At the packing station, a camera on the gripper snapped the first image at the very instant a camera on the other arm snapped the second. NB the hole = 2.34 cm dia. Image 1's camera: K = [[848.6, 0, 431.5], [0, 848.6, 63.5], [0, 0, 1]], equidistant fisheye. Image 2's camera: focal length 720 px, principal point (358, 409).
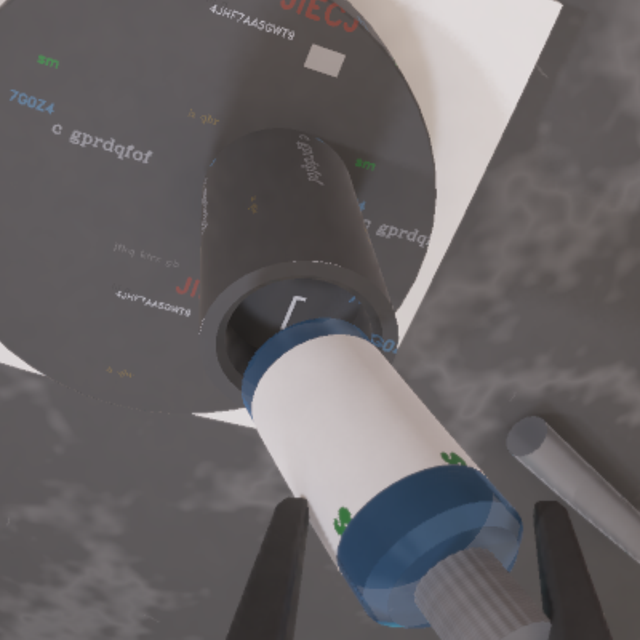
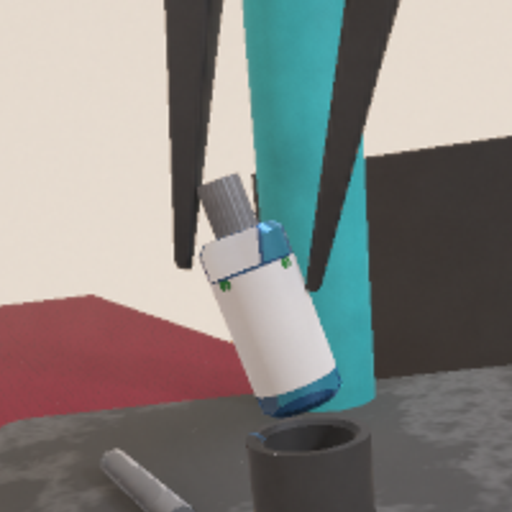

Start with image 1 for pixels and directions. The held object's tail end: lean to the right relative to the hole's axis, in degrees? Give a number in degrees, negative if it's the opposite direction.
16
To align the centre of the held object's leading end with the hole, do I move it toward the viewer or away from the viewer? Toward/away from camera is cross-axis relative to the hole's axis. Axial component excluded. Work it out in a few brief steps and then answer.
Image 1: leading end at (304, 369), hole at (299, 345)
Image 2: leading end at (305, 403), hole at (308, 433)
Let g be the gap along the axis, d the offset away from image 1's camera, and s the offset to the right in image 1
s ≈ 0.1 mm
In image 1 it looks 3.7 mm out along the axis: 0.61 g + 0.79 d = 3.7
In image 2 it looks 7.5 mm out along the axis: 0.95 g + 0.31 d + 0.02 s = 7.5
Solving: g = 8.5 mm, d = -1.9 mm
Answer: away
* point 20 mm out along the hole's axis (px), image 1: (314, 431)
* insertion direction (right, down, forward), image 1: [-0.23, -0.32, 0.92]
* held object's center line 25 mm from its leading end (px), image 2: (267, 308)
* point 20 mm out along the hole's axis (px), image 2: (301, 356)
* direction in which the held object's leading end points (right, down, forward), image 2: [0.34, 0.90, 0.27]
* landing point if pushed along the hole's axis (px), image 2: (307, 436)
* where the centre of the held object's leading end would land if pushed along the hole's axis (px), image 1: (298, 335)
